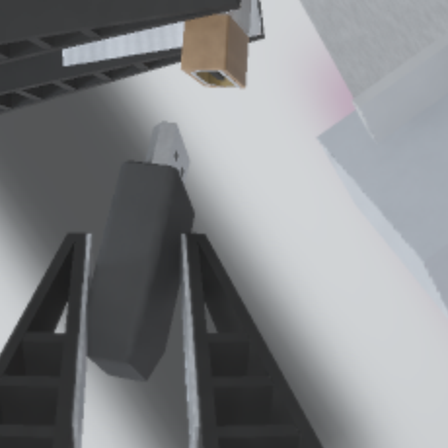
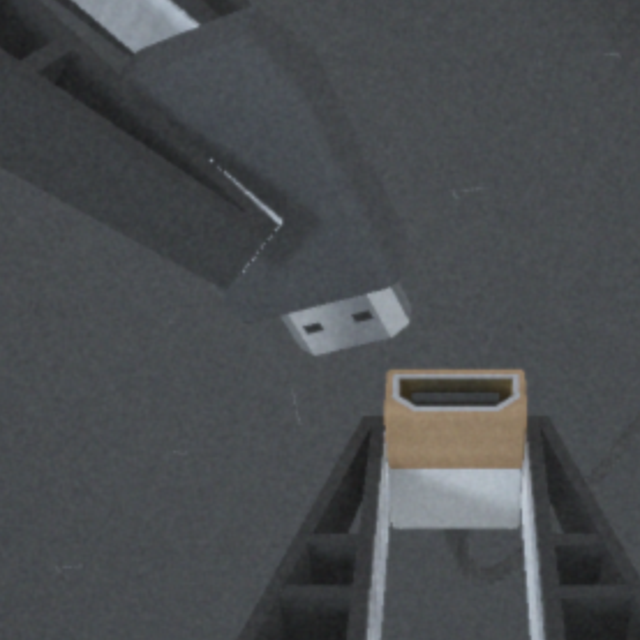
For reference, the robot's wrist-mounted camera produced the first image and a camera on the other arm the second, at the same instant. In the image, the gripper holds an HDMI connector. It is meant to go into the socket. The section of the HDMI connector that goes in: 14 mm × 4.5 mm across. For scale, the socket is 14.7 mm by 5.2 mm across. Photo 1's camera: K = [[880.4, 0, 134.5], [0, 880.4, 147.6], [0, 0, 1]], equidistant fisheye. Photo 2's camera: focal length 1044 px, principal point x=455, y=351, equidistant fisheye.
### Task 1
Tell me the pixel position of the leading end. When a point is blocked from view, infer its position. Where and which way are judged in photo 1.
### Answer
x=171, y=140

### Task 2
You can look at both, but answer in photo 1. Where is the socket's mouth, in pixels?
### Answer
x=214, y=78

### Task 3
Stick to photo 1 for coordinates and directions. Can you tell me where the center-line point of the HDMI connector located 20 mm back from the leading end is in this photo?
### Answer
x=146, y=247

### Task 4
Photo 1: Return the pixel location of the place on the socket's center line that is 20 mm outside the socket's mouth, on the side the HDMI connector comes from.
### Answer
x=206, y=185

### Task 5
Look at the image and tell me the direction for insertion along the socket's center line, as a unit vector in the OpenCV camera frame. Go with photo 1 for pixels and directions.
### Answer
[0.09, -0.99, 0.09]

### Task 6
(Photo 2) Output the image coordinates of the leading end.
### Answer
x=355, y=334

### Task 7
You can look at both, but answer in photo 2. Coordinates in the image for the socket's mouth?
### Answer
x=455, y=392

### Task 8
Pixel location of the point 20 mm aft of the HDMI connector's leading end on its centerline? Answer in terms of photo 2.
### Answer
x=278, y=205

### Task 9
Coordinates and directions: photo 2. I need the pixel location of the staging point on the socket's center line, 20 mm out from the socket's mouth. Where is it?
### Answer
x=455, y=268

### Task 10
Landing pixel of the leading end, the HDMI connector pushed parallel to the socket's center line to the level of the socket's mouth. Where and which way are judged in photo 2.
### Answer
x=362, y=413

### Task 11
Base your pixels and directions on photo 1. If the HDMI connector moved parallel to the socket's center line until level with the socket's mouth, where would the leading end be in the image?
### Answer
x=177, y=65

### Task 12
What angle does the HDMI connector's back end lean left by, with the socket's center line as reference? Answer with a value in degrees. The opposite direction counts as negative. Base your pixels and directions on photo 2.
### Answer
20

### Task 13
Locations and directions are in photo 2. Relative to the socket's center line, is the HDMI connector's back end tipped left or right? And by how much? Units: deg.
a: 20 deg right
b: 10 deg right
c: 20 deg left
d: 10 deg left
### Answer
c

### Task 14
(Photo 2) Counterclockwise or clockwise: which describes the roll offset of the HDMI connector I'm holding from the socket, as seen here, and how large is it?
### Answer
Clockwise, 4°.

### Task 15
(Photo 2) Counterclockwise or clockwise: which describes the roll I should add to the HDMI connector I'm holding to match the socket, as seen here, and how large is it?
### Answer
Counterclockwise, 4°.

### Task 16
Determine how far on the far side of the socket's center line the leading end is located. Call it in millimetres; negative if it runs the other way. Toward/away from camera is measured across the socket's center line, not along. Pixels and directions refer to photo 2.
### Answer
-3.0

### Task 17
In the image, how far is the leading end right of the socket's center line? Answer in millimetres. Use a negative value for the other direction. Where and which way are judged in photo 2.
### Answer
-11.9

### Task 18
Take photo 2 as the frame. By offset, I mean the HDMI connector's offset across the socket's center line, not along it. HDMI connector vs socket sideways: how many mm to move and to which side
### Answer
11.9 mm, right

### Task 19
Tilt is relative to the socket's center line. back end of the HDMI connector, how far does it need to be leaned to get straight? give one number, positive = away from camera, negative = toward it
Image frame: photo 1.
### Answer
+19°
